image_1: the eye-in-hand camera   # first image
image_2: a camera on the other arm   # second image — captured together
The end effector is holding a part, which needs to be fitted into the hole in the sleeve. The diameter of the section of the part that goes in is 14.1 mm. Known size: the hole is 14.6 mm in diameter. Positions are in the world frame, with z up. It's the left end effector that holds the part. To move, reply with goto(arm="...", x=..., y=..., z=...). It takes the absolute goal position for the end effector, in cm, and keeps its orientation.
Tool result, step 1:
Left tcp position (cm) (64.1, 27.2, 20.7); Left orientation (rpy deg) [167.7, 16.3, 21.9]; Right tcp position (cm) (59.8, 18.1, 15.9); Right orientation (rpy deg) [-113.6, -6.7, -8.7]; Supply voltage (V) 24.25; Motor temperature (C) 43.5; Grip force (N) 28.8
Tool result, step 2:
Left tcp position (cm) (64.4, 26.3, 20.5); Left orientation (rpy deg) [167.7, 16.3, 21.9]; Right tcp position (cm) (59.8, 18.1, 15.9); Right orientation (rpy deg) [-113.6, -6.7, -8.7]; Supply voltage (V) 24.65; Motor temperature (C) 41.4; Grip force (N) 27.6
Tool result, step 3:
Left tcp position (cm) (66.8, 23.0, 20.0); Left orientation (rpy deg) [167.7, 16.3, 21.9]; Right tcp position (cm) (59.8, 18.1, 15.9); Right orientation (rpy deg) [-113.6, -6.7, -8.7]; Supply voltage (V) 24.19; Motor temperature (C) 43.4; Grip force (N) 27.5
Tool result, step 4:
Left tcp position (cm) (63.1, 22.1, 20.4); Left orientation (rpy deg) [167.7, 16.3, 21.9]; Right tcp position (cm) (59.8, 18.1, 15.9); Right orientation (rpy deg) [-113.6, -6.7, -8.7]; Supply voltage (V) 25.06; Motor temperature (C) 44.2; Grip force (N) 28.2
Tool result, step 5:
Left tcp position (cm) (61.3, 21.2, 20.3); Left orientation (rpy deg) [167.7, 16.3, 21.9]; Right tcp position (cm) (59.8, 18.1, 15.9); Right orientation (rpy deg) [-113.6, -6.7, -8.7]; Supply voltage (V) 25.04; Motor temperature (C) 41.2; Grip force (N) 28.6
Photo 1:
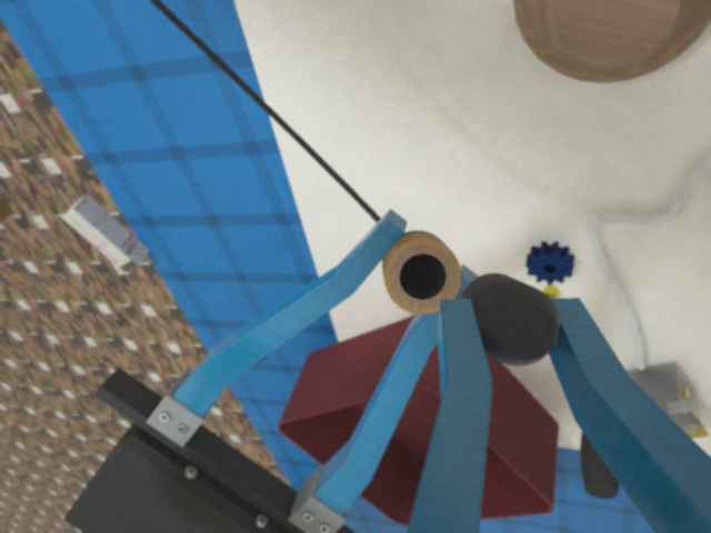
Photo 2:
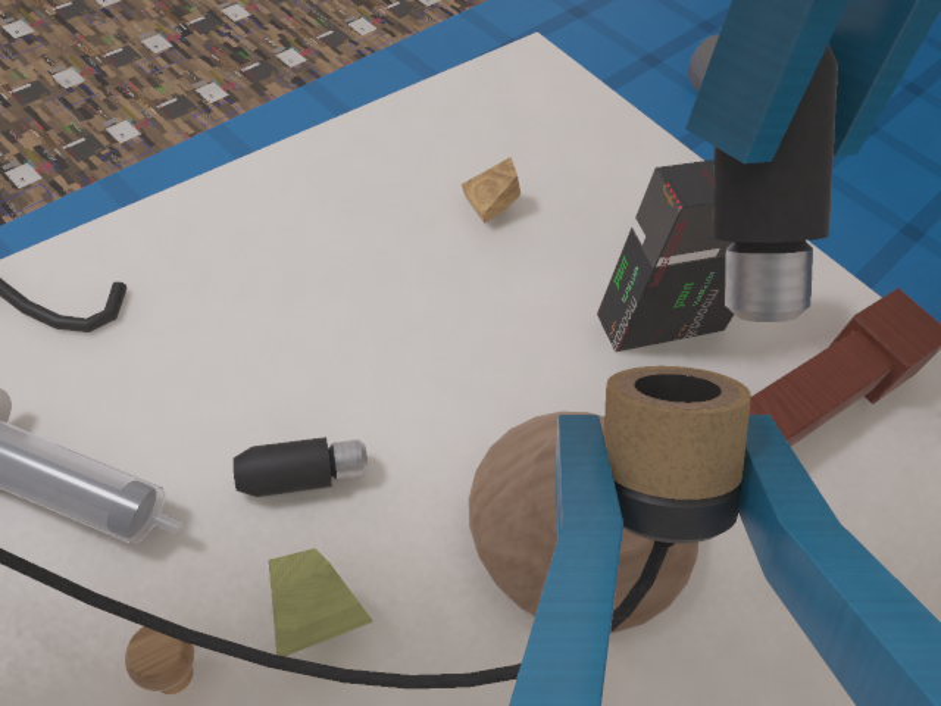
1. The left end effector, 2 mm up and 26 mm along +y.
goto(arm="left", x=61.3, y=23.8, z=20.5)
